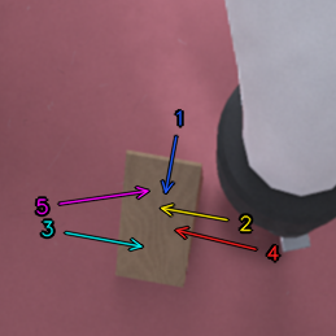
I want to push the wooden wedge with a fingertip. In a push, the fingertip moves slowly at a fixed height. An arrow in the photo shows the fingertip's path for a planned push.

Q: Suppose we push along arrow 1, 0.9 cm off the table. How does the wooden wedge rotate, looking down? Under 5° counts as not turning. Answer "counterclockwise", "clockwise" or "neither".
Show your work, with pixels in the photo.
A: The push goes from [176, 136] to [165, 192].
In the photo, it goes mostly down.
The center of mass is at [160, 207].
The push's line passes through the center of mass.
Pushing down, through the center of mass, slides it with almost no turn.
Answer: neither
